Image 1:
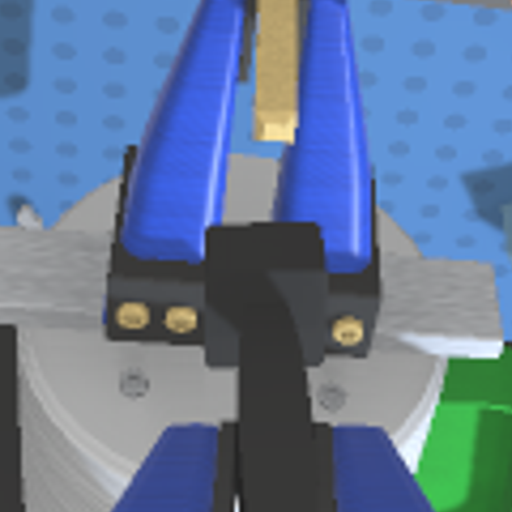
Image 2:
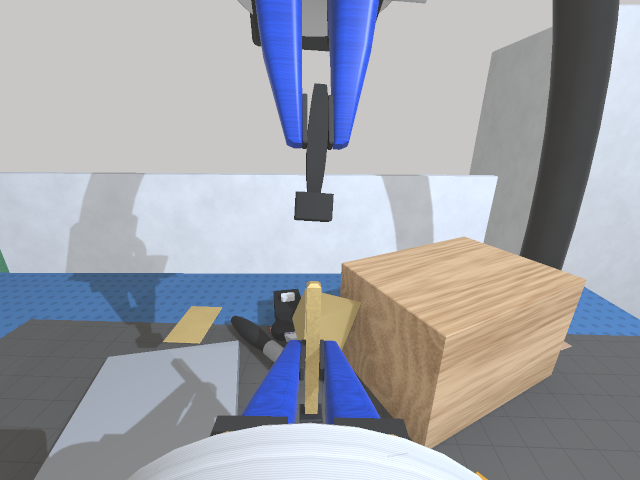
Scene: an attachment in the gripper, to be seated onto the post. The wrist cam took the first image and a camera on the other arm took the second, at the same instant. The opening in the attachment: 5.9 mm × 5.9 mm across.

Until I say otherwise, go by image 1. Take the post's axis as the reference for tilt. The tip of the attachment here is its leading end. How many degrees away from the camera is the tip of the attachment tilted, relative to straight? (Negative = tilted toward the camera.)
13°
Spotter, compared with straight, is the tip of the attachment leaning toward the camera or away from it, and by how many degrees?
Away from the camera, 13°
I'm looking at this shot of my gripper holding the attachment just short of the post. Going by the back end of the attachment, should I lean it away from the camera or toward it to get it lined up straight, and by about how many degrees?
Away from the camera, 13°
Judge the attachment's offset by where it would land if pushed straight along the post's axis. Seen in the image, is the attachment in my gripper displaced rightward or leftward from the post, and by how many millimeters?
Leftward, 1.1 mm
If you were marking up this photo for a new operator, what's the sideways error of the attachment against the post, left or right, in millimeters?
Left, 1.1 mm
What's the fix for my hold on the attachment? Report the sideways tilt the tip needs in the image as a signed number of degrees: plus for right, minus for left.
3°
